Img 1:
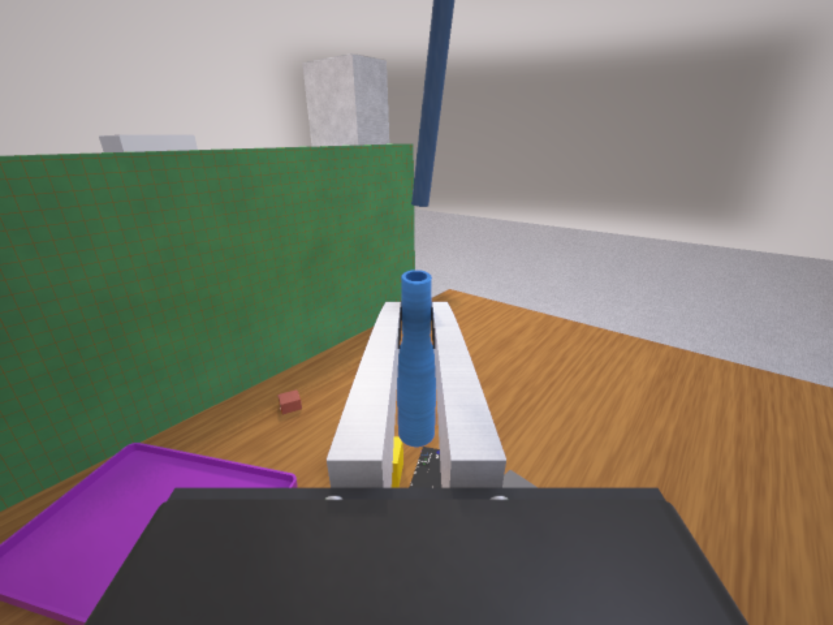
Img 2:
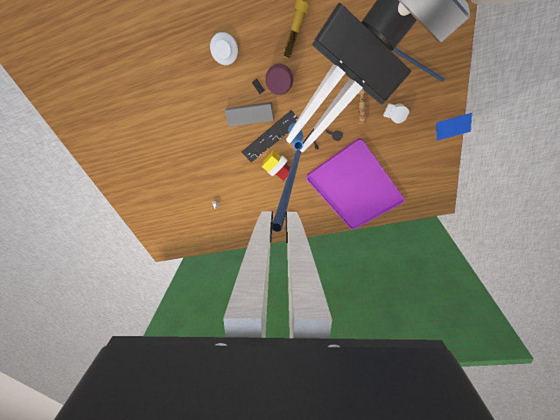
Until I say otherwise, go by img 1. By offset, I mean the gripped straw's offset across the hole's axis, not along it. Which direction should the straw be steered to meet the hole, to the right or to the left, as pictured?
It should be steered to the left.

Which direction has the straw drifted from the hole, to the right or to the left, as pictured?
It has drifted to the right.

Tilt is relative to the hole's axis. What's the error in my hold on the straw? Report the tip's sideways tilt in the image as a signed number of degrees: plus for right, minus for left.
-7°

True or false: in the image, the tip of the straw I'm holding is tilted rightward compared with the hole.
False

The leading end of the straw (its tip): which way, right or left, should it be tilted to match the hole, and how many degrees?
Right, 7°

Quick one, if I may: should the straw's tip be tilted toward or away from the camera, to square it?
Away

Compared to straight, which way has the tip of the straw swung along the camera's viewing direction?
Toward the camera
